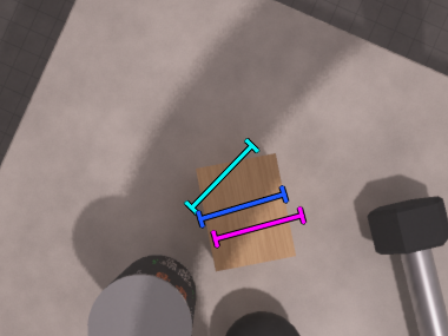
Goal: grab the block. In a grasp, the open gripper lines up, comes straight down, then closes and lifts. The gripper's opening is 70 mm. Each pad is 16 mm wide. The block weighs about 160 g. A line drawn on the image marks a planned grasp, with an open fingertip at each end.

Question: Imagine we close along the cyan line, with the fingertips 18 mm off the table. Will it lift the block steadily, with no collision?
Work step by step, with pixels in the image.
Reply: Open fingertips: (191, 207) and (251, 145)
Way in: clear.
The fingers overlap it by 39 mm from their tips.
They meet a corner or a slope.
That's too steep for friction to hold.
Answer: No
